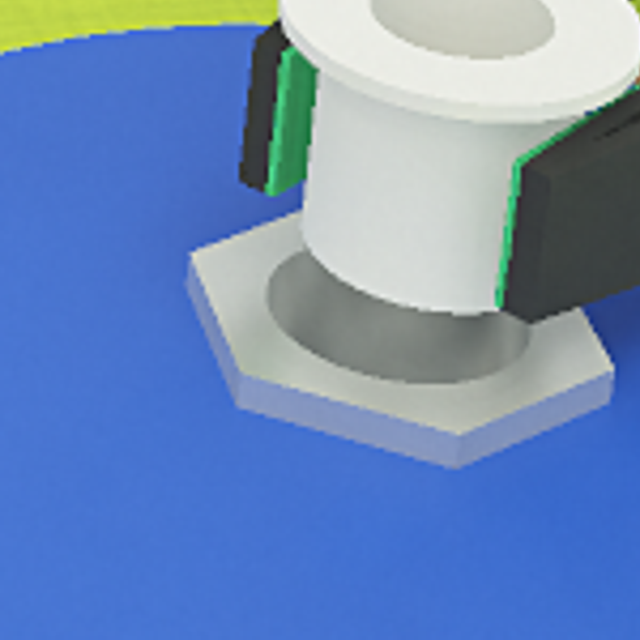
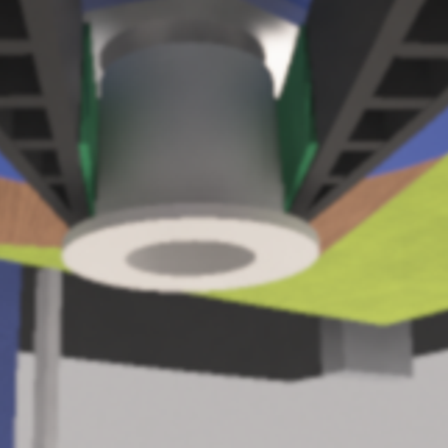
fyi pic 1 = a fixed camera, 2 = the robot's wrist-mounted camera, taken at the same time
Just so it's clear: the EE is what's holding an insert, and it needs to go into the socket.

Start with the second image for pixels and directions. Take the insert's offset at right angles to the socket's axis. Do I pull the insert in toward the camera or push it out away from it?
Push it out away from the camera, 4.4 mm.
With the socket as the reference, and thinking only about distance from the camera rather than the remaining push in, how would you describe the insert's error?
Closer to the camera than the target
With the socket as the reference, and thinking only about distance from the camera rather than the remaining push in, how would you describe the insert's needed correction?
Further from the camera
